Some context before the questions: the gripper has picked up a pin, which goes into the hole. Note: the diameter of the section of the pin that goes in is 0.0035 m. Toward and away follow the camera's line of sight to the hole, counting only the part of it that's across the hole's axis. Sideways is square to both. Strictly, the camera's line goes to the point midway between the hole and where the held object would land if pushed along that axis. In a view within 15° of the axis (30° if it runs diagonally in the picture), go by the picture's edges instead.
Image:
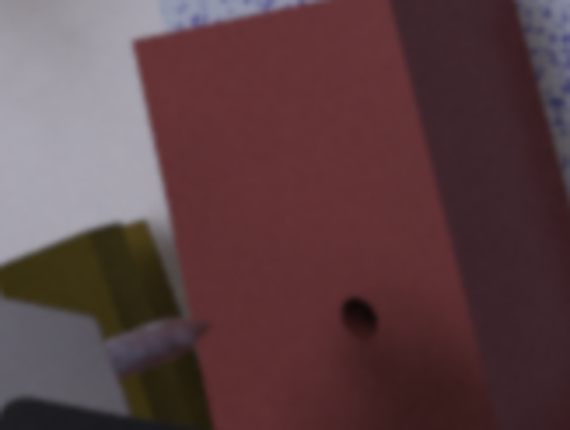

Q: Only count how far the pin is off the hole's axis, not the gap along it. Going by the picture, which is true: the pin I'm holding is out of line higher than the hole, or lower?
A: higher
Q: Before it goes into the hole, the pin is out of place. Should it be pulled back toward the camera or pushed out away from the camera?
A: Pulled back
